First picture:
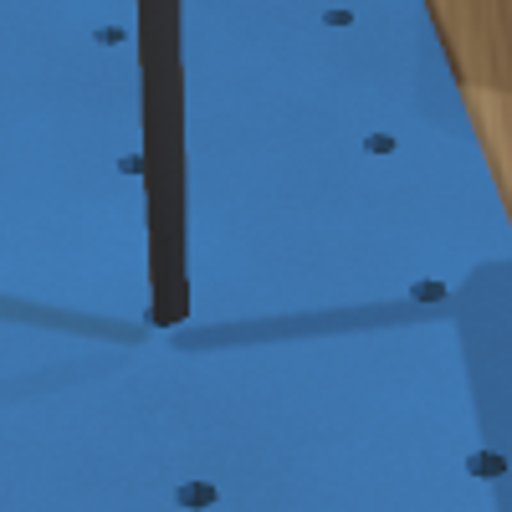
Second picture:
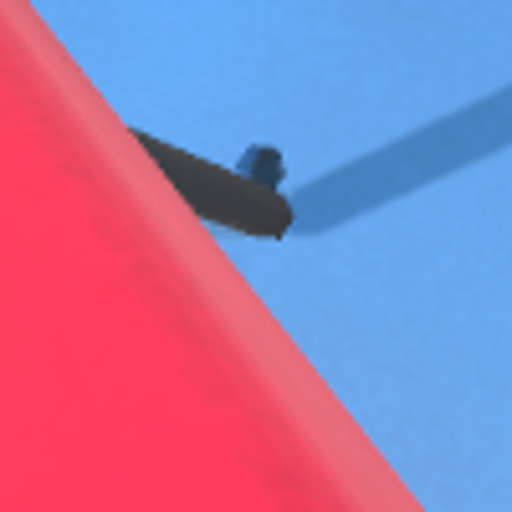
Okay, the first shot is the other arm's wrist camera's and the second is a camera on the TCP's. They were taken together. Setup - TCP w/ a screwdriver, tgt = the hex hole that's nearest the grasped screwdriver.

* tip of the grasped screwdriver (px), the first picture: (170, 314)
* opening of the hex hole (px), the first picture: (162, 316)
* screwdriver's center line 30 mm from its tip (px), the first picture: (159, 25)
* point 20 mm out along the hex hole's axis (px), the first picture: (155, 132)
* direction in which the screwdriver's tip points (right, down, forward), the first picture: [-0.01, 0.83, 0.56]
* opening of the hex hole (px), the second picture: (260, 169)
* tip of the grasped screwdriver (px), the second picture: (270, 216)
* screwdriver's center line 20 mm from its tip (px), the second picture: (164, 173)
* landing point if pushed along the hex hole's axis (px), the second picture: (285, 221)
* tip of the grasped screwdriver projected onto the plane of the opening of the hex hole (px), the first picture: (171, 342)
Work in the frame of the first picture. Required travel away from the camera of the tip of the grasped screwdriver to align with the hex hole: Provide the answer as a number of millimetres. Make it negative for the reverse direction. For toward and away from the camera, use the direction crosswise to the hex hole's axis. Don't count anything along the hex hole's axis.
4.0
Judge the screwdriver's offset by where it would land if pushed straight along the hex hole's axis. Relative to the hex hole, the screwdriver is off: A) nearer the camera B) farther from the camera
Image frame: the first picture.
A
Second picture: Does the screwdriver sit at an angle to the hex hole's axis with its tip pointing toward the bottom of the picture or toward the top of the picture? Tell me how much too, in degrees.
0°
